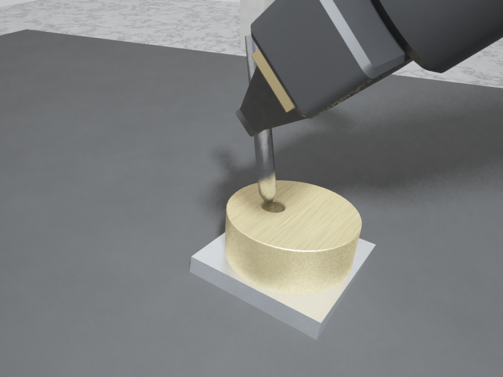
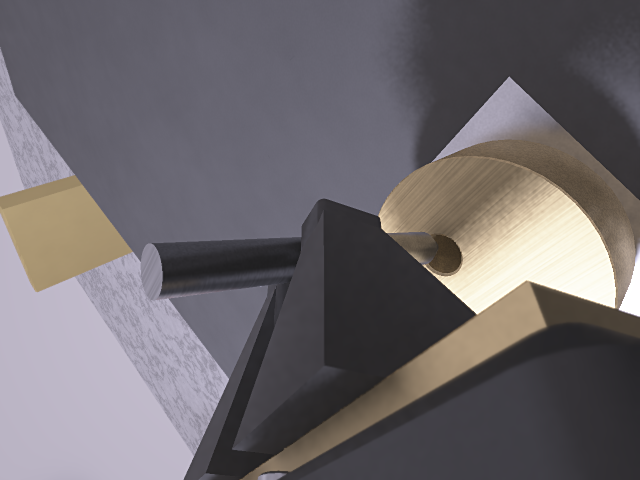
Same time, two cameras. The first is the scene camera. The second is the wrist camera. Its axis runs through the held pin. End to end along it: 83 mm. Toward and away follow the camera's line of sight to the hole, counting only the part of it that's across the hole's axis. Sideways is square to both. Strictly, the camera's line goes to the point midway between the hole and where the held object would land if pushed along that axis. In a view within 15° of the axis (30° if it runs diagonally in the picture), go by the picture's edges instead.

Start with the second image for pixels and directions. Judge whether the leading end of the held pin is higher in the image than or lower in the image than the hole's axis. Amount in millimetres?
3.2 mm higher
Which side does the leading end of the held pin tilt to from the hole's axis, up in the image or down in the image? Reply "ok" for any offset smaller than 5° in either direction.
down
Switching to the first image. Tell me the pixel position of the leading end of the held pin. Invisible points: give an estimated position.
(268, 202)
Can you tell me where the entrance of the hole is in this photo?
(273, 205)
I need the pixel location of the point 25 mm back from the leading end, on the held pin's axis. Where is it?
(264, 155)
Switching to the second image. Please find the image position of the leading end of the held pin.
(432, 247)
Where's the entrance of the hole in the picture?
(440, 255)
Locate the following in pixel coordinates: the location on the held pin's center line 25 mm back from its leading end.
(377, 252)
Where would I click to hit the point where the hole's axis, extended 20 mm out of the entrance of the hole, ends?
(405, 281)
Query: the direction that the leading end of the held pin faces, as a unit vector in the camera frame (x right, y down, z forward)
[0.74, -0.04, 0.67]
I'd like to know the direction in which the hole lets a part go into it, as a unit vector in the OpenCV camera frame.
[0.66, -0.33, 0.68]
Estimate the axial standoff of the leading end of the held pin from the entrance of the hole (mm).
0.7
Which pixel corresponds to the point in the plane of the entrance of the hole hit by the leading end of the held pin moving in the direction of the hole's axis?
(434, 246)
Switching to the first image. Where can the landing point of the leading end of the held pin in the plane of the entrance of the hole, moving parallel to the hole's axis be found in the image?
(268, 203)
